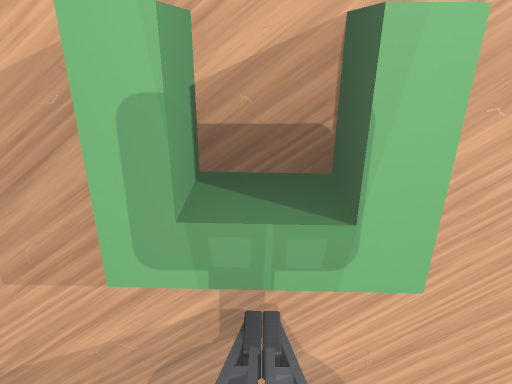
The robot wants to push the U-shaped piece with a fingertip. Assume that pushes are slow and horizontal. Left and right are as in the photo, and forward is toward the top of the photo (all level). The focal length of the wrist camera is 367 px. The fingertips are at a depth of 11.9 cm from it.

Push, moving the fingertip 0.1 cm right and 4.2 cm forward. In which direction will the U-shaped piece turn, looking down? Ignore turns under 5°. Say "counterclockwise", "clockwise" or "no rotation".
no rotation
